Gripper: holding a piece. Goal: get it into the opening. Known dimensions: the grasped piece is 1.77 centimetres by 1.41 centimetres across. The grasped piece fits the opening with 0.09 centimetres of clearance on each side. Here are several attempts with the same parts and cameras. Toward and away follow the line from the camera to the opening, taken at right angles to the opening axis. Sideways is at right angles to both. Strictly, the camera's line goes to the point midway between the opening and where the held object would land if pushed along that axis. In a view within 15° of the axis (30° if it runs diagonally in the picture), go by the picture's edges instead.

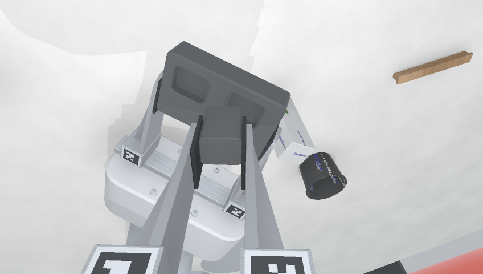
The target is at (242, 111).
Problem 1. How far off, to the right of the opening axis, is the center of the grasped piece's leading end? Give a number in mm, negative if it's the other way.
-6.1
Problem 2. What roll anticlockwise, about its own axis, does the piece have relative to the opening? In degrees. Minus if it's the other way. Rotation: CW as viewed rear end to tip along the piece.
20
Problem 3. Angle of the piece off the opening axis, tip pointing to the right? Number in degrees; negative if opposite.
-13
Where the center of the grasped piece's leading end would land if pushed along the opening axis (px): (232, 106)
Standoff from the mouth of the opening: 12.2 mm

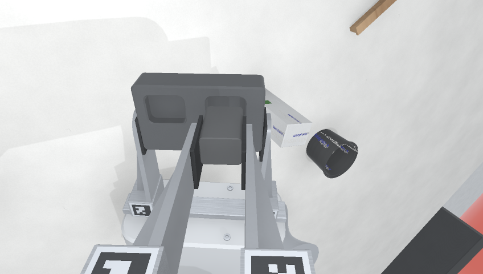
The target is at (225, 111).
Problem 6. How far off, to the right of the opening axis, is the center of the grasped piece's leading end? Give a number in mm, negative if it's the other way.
0.0
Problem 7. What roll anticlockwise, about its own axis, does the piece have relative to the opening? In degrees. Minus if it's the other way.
0
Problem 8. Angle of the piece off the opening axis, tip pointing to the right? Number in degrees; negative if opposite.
0
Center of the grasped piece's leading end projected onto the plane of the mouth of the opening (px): (225, 111)
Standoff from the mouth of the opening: 6.9 mm

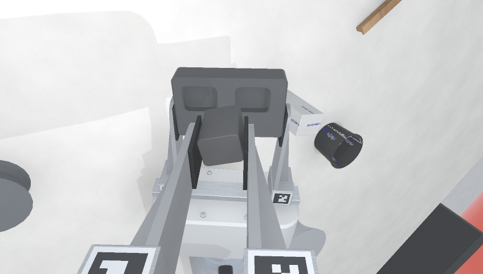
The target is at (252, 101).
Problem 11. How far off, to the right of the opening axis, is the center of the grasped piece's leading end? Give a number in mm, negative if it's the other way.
-14.3
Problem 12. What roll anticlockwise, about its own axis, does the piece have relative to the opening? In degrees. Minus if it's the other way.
12
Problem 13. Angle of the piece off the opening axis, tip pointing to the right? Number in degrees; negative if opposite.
0
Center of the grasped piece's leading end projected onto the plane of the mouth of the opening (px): (228, 92)
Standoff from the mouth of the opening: 29.4 mm

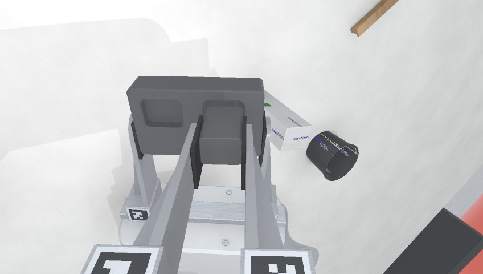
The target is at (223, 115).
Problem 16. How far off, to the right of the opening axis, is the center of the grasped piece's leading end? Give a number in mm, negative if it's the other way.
0.6
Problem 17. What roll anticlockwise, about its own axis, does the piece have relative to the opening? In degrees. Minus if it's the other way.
0
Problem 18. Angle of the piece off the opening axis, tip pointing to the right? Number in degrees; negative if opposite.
0
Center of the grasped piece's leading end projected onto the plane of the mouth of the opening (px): (225, 116)
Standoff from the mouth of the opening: 2.7 mm

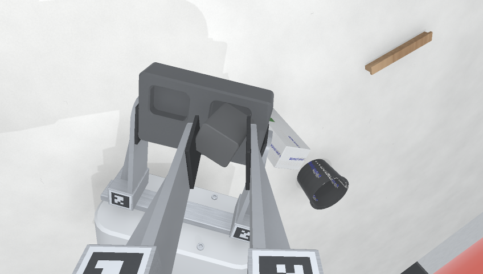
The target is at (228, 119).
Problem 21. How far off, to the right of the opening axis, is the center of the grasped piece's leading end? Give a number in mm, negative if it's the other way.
2.8
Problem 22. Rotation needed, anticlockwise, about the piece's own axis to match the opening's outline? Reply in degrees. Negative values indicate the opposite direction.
15
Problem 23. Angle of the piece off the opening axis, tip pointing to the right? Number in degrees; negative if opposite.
11
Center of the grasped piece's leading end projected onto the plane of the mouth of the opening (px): (234, 120)
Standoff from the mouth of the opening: 1.8 mm

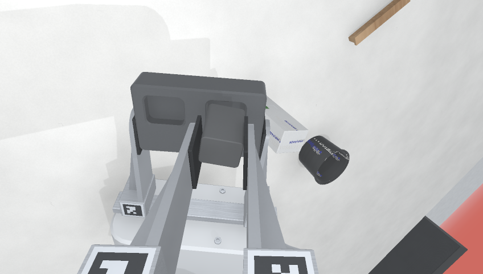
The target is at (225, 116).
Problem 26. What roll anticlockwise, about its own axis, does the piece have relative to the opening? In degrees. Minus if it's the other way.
-7
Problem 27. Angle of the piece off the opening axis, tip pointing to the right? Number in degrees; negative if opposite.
0
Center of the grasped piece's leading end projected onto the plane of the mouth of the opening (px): (225, 113)
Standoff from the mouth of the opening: 4.8 mm

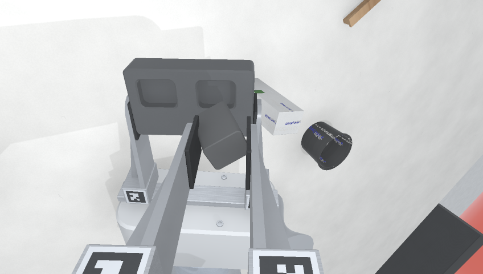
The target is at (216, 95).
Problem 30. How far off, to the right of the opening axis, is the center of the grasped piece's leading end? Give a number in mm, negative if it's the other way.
1.3
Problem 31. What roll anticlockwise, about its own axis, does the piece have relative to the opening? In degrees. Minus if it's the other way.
24
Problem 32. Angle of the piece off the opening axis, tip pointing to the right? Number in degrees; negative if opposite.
-18
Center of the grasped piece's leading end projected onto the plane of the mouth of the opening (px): (216, 104)
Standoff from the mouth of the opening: 14.7 mm

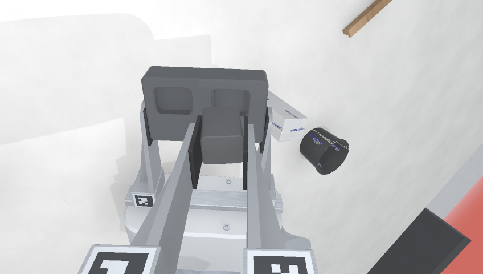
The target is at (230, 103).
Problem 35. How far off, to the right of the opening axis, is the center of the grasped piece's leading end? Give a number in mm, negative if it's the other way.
-4.3
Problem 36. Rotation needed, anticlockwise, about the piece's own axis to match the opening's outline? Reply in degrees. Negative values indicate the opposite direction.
-2
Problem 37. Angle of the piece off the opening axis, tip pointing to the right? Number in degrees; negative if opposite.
-4
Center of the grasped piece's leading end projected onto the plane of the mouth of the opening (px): (222, 103)
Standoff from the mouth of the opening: 17.1 mm
